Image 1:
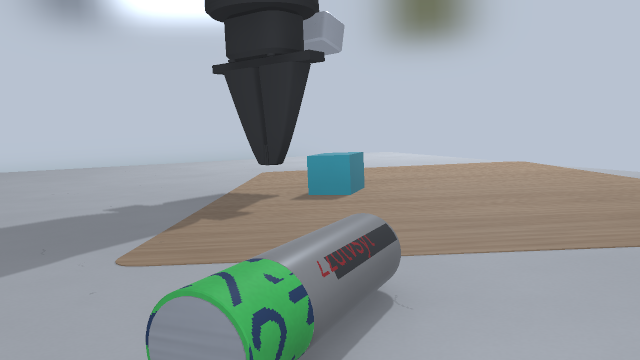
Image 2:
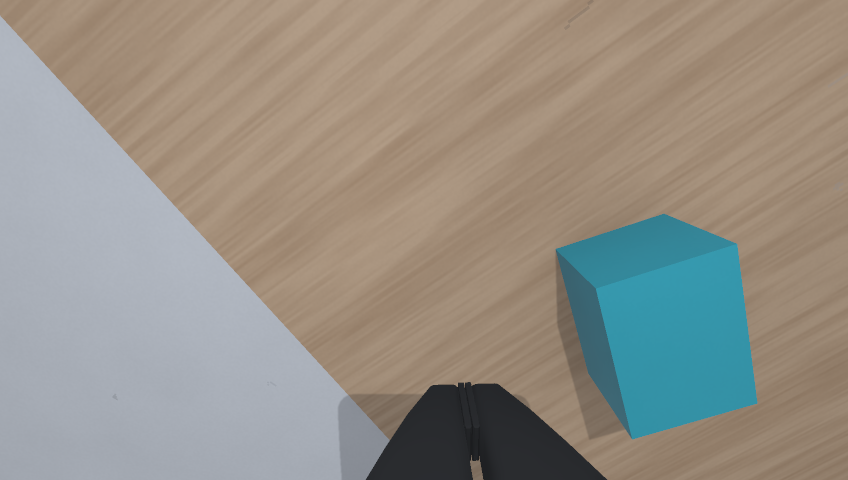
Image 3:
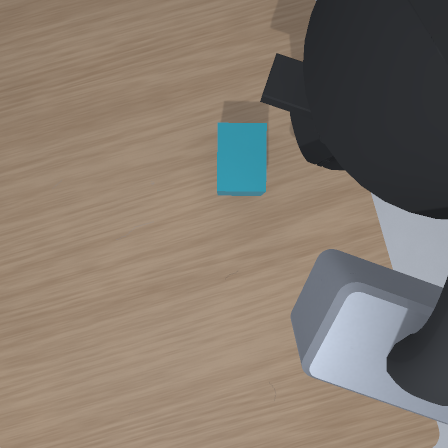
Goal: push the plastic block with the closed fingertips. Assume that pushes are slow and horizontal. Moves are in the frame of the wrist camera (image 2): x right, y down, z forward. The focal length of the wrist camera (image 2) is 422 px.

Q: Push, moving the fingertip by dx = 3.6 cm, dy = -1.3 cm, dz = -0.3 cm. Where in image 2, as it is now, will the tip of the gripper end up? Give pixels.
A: (630, 342)

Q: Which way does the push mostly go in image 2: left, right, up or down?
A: right

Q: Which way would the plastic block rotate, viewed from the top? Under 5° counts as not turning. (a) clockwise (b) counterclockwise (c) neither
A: c

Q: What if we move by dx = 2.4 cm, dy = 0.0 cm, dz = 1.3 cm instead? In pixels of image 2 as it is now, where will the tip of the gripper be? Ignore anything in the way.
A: (554, 378)
